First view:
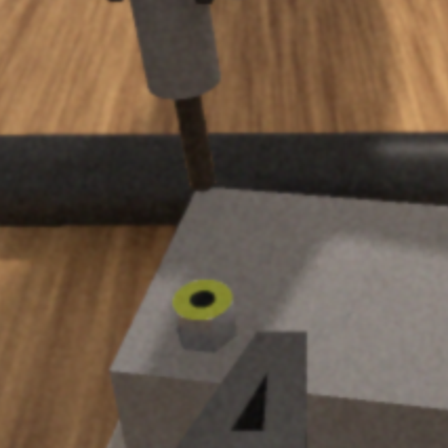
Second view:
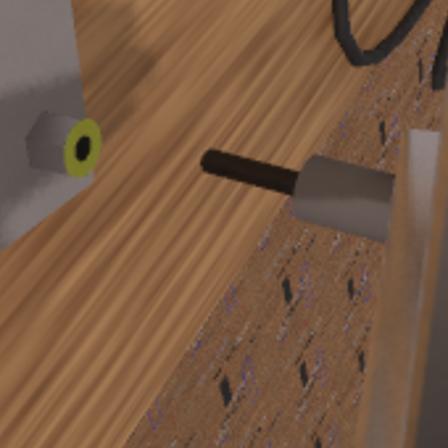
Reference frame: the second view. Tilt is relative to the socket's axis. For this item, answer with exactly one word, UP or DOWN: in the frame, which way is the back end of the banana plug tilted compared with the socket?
DOWN

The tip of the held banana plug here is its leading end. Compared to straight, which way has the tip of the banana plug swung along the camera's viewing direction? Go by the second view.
Toward the camera

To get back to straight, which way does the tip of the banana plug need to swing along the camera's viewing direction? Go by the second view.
Away from the camera

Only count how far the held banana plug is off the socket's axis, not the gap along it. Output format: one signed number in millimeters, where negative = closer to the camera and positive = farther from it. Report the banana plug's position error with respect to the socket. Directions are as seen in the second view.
-1

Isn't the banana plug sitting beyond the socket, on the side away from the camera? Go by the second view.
No

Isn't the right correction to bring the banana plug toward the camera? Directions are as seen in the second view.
No

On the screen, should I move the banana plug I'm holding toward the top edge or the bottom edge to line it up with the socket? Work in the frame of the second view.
bottom
